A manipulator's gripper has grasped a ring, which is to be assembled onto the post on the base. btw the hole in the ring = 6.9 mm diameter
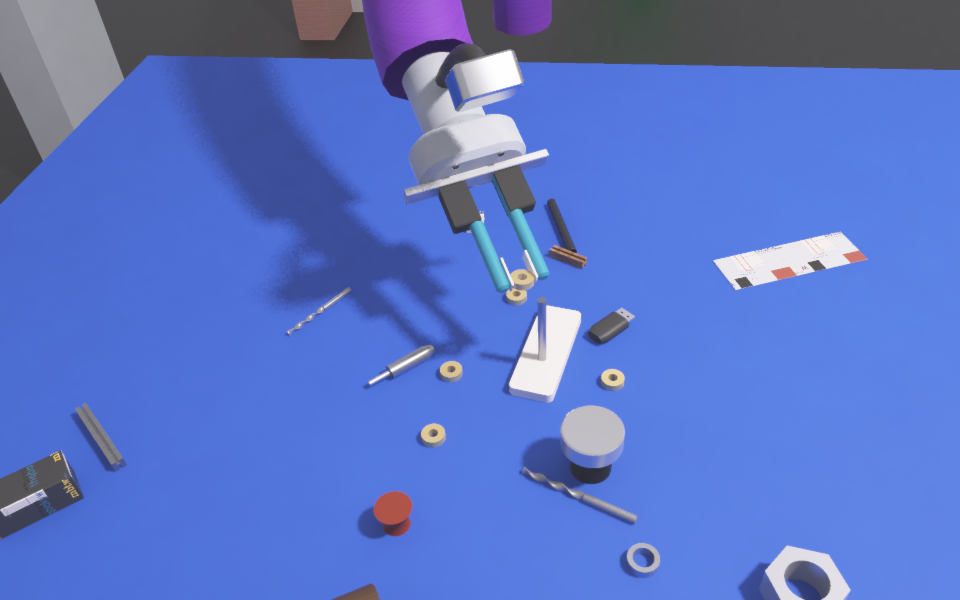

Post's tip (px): [541, 300]
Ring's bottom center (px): [522, 283]
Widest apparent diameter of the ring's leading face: 24 px
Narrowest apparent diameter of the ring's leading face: 15 px
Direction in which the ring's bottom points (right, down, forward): [0.02, 0.76, 0.65]
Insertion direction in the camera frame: [0.06, 0.74, 0.67]
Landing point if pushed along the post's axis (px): [522, 296]
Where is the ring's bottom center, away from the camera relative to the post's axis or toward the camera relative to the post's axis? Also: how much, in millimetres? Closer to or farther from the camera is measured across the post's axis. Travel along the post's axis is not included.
Away, 4 mm
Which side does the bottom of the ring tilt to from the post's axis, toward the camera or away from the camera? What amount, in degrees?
Toward, 1°
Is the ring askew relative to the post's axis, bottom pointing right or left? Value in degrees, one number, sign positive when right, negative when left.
-2
